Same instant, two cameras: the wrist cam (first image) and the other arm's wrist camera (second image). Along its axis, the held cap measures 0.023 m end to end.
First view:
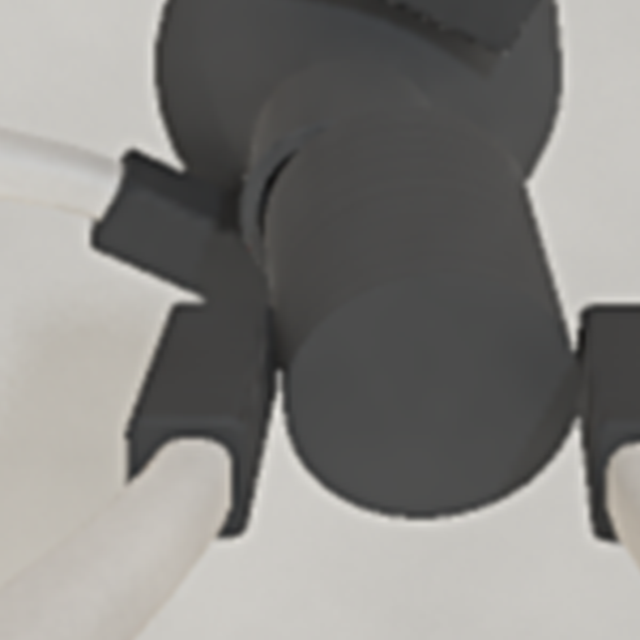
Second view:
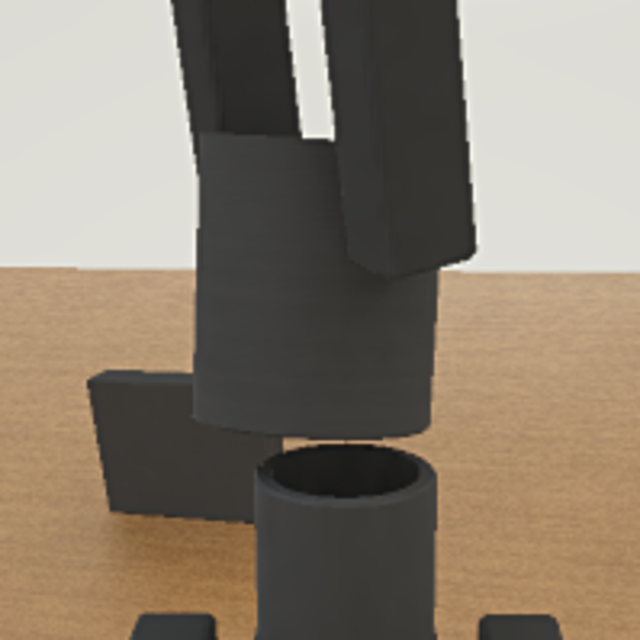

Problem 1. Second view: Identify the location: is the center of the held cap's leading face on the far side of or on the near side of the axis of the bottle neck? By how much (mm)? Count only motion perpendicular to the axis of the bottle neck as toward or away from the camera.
far side, 3.7 mm

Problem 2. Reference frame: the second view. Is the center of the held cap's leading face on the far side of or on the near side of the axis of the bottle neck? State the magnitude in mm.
far side, 3.7 mm

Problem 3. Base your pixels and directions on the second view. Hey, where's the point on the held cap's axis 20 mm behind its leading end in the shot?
(321, 182)

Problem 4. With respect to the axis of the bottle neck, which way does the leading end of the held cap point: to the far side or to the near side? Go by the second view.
near side

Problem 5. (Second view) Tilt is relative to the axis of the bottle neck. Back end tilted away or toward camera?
away

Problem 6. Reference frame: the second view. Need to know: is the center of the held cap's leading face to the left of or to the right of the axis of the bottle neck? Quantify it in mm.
left, 2.9 mm

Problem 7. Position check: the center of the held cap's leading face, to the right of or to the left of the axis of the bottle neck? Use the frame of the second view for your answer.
left

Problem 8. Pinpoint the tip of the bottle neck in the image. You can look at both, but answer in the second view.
(345, 471)

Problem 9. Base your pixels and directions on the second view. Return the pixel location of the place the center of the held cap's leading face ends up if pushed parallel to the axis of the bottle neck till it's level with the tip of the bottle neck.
(311, 457)

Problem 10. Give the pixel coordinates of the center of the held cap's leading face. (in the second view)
(311, 422)

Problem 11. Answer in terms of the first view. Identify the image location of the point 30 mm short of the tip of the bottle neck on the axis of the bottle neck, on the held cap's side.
(317, 400)

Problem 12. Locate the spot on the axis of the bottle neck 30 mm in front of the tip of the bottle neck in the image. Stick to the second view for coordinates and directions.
(344, 106)

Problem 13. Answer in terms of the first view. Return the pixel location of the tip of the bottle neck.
(340, 216)

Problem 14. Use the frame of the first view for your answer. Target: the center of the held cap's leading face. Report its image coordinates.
(398, 223)

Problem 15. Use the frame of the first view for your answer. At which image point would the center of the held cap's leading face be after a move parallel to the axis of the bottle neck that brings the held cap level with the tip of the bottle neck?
(399, 206)

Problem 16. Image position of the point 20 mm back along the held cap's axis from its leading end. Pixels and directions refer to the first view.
(427, 372)

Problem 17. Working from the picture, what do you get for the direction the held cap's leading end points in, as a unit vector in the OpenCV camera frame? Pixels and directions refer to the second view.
[-0.05, 0.96, 0.26]

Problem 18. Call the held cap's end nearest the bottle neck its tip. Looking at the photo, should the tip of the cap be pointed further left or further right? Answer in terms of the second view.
It should be pointed further right.

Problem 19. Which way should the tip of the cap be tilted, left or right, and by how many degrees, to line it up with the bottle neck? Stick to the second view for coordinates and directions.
Right, 3 degrees
